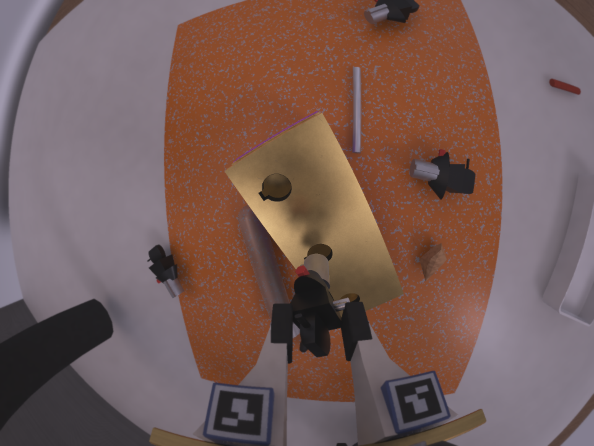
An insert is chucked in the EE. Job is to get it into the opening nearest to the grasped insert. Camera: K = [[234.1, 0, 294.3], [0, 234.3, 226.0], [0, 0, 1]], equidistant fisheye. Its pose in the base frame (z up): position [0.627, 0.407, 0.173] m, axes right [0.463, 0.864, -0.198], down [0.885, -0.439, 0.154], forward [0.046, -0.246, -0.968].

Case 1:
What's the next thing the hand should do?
Swing the insert's tail end 5° right and 5° to the near side, pivoting on its tip. Turn it 4° counterclockwise, as seen from its tail end. Move the insert 2.7 mm right and 3.8 mm to the far side. Then slide it straight in.
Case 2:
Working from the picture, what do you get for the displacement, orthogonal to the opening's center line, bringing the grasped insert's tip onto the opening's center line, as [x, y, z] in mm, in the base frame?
[4.1, 1.2, -1.8]
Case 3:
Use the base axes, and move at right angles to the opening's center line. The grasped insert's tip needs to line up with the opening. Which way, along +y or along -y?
+y
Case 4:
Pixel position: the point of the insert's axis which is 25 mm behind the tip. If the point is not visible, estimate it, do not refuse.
[316, 300]
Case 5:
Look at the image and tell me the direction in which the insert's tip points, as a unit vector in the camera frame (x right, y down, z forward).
[0.06, -0.57, 0.82]
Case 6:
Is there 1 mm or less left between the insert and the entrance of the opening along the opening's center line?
No
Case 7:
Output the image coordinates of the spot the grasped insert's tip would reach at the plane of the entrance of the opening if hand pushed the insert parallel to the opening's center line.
[314, 249]
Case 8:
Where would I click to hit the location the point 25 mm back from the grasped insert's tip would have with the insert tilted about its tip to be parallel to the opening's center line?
[320, 296]
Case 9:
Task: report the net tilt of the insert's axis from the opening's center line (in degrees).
7
